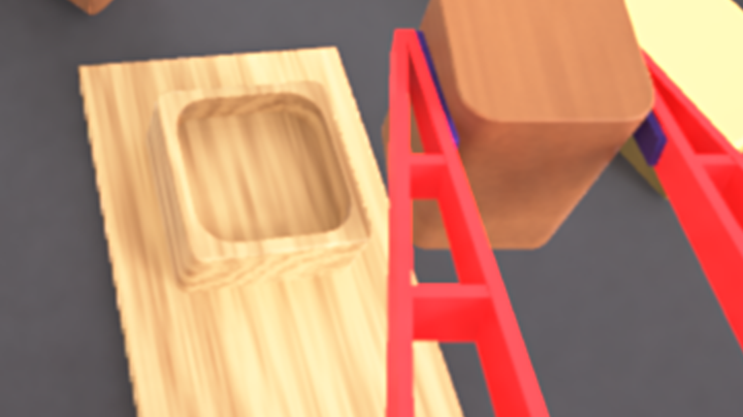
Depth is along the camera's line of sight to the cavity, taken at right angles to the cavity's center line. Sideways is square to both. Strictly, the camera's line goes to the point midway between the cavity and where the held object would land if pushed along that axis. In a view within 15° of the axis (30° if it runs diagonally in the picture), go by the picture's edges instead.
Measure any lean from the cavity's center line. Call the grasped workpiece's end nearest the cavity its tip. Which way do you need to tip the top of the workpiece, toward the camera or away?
away
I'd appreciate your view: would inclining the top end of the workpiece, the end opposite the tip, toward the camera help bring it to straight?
No
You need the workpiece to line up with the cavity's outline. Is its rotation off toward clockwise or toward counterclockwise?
It's off toward clockwise.
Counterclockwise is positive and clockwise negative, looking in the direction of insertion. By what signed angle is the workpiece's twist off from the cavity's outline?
-10.4°
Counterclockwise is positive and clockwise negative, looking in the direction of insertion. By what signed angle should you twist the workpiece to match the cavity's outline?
+10.4°
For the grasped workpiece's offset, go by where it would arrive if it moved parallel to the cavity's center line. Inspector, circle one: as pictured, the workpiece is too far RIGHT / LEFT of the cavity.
Right
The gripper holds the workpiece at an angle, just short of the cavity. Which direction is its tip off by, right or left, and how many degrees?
Right, 5.8 degrees
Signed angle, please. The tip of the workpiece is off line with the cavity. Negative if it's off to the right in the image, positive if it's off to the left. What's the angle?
-5.8°
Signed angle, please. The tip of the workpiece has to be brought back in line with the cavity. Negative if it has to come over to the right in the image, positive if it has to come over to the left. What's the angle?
5.8°
